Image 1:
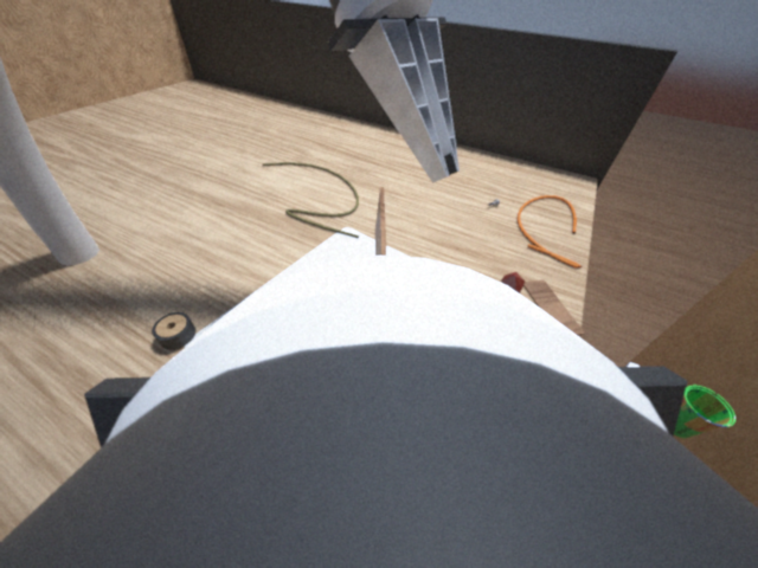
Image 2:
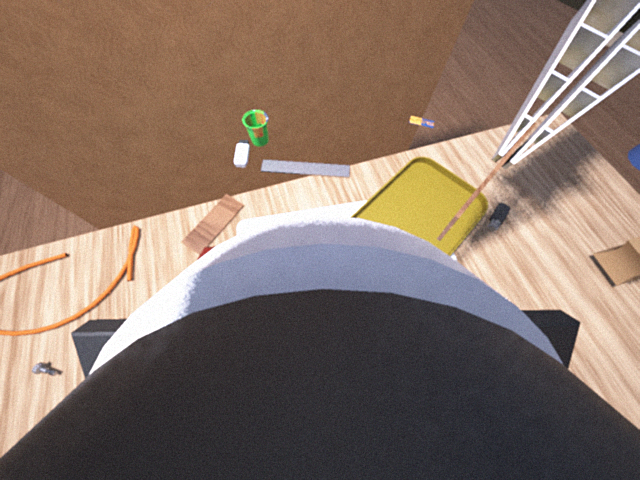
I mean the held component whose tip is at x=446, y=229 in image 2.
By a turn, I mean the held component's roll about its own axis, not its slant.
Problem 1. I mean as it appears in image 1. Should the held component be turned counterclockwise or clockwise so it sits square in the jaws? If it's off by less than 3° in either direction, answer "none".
counterclockwise
